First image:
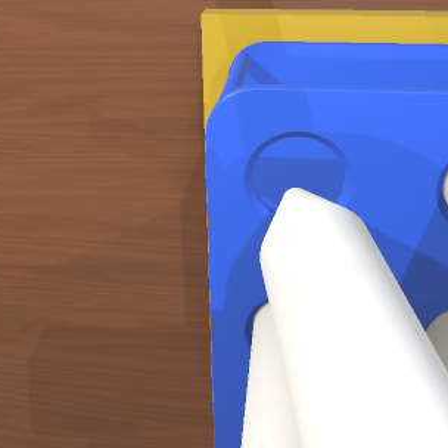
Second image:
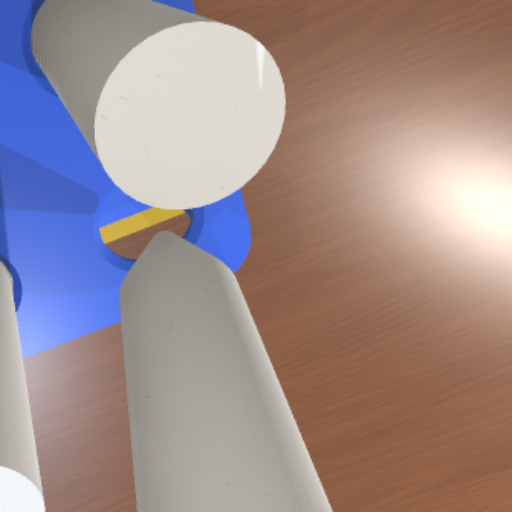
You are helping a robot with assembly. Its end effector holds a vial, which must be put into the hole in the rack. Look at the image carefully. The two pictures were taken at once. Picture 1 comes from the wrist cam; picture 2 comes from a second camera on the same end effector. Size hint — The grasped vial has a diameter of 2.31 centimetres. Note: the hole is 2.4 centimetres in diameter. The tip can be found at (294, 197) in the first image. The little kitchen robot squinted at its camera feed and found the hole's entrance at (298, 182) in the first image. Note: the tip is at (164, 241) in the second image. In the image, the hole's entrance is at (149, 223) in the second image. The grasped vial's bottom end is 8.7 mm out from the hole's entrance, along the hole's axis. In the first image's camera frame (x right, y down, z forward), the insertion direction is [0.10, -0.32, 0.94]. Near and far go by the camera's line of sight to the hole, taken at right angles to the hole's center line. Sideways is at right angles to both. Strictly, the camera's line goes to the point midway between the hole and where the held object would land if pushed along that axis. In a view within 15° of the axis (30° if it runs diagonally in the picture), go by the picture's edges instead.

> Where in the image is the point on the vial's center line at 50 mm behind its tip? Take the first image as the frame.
(361, 371)
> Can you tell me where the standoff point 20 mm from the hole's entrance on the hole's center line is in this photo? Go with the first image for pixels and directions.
(298, 225)
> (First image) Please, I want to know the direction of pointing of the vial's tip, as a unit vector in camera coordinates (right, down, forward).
[-0.11, -0.35, 0.93]
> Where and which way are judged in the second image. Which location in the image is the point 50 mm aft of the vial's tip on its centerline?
(209, 423)
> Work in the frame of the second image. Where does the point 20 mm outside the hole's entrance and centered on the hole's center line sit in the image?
(178, 268)
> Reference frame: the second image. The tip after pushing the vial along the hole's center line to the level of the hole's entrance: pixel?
(152, 223)
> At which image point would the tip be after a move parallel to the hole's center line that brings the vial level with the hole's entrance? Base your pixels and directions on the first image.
(294, 180)
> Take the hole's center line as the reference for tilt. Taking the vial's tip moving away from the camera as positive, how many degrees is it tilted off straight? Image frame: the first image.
-3°
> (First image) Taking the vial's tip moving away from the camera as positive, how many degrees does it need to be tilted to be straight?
3°
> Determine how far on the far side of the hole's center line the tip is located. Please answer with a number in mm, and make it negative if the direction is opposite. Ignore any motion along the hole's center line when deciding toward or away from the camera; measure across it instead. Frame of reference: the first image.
0
